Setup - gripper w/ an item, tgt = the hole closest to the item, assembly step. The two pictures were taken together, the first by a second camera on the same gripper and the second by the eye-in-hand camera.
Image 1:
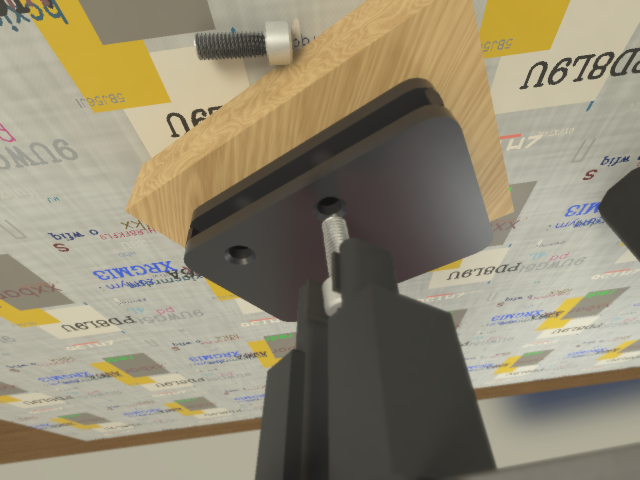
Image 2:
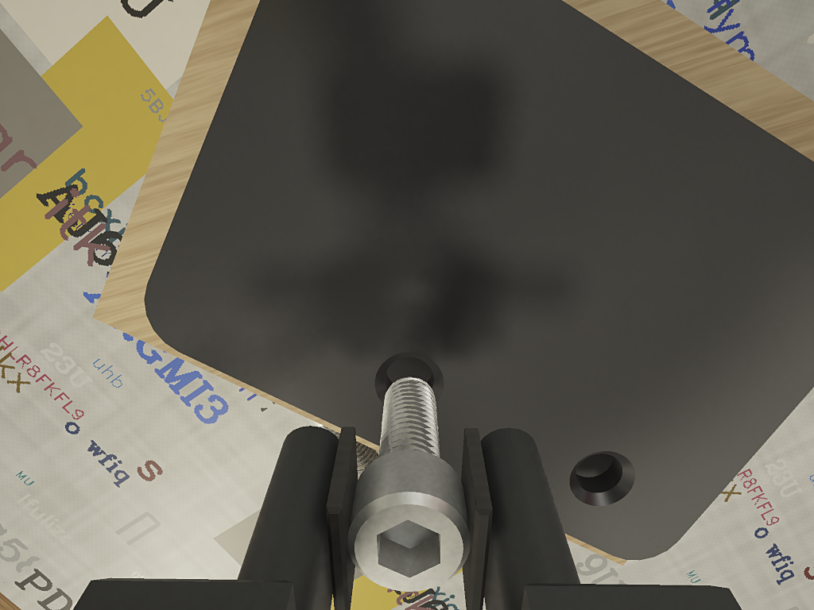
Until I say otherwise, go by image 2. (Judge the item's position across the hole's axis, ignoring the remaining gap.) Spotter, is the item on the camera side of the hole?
Yes
